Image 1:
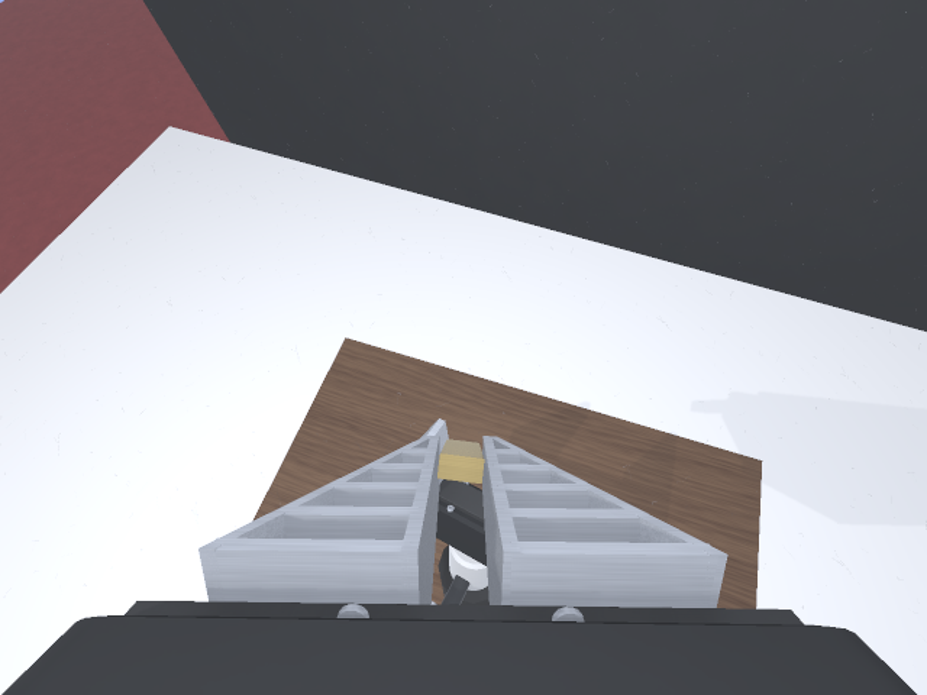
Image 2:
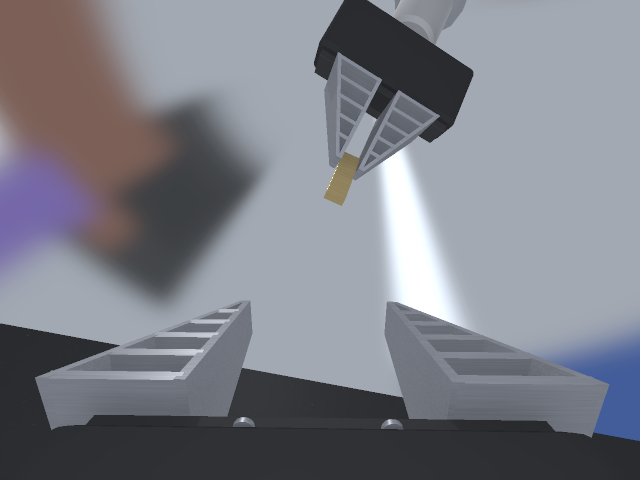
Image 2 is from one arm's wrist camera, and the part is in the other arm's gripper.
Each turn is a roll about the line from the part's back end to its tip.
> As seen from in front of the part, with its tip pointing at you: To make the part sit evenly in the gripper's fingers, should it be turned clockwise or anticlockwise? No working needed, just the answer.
clockwise
